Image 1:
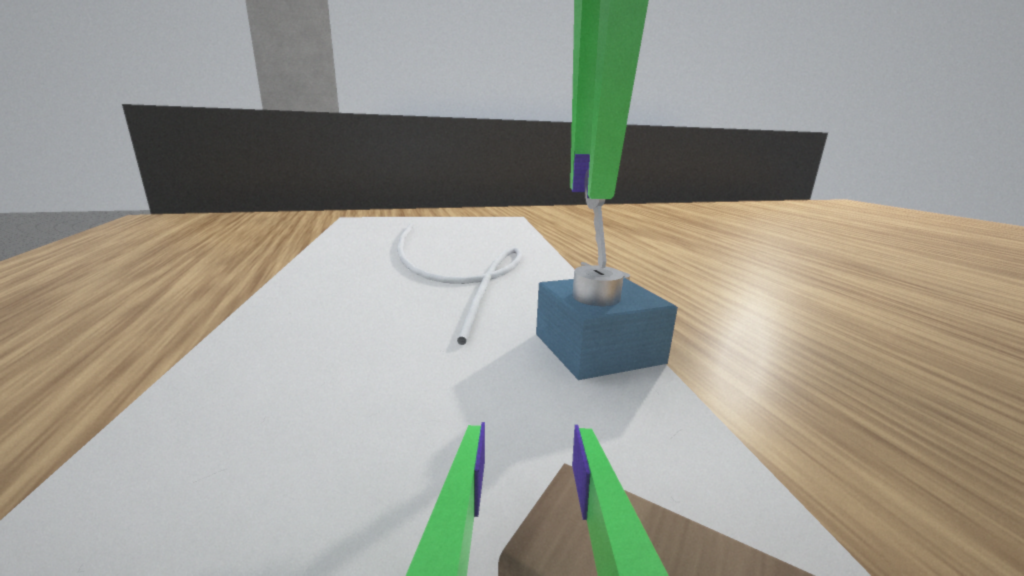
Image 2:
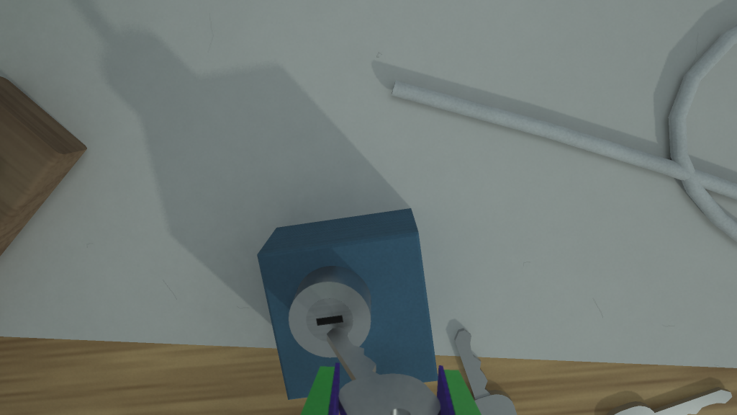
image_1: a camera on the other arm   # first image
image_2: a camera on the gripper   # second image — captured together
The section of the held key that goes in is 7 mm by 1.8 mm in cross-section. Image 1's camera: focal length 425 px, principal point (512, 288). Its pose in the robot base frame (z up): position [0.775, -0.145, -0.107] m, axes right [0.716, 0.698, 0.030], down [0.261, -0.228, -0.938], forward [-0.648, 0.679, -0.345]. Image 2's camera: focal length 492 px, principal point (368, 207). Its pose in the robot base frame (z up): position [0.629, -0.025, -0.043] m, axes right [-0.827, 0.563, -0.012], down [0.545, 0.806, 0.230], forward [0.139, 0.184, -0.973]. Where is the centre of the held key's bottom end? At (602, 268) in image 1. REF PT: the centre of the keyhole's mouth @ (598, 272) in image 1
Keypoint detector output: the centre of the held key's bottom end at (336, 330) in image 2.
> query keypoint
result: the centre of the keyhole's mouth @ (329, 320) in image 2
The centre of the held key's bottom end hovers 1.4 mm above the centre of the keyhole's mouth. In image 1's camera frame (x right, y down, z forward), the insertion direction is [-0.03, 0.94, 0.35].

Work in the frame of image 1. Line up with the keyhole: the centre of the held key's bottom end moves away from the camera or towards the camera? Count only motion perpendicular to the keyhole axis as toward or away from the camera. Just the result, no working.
towards
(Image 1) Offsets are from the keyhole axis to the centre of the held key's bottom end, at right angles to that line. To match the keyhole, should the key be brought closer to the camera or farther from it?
Closer
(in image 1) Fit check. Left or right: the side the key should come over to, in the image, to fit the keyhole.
Left
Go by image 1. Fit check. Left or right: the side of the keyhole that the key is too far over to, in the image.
Right
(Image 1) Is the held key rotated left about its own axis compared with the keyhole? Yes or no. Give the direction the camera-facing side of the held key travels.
yes
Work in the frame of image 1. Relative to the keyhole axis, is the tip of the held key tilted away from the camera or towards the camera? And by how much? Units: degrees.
towards, 18°
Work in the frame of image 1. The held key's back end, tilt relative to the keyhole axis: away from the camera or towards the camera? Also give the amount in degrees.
away, 18°
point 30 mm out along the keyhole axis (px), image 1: (605, 207)
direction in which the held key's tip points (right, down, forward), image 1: [0.10, 1.00, 0.01]
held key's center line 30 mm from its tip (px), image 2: (374, 385)
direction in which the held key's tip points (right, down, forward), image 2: [-0.34, -0.16, 0.93]
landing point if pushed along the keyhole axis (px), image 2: (336, 328)
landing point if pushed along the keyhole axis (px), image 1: (602, 271)
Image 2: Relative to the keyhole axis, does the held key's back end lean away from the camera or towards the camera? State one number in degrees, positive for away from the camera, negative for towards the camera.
-7
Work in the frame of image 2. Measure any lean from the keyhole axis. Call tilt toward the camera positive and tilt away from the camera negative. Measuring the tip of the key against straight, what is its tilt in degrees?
-7°
